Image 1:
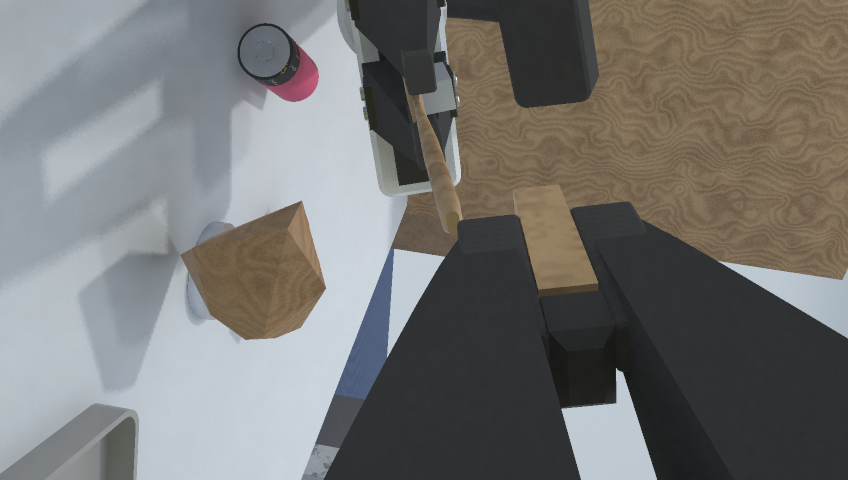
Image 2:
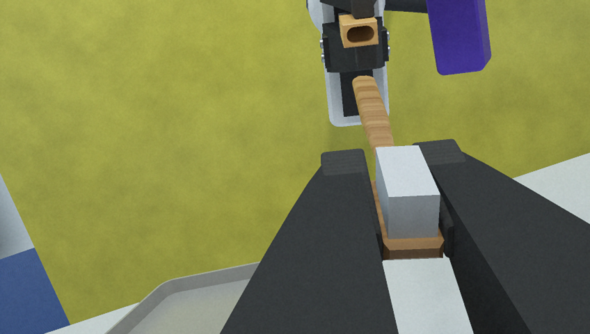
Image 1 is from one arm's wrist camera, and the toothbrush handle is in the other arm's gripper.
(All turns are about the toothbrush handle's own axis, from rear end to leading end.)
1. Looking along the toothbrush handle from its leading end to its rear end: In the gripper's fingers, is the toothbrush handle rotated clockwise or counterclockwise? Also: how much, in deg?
counterclockwise, 3°
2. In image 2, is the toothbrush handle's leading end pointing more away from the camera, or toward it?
away
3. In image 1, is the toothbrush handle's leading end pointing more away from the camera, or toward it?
toward
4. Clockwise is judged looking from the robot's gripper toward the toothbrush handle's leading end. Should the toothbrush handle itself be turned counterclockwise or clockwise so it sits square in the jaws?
counterclockwise
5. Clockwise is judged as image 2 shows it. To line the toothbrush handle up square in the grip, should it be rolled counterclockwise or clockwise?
counterclockwise
